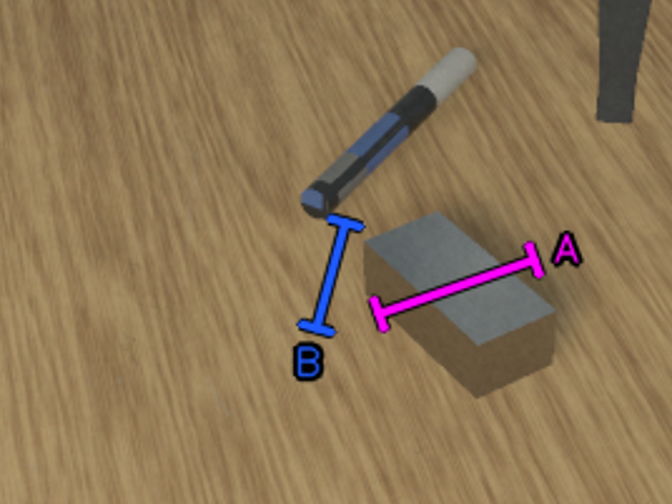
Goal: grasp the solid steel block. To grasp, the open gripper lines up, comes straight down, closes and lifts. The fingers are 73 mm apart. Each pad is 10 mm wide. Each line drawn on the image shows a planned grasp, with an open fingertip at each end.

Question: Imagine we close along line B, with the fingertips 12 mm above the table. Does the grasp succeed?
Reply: No.
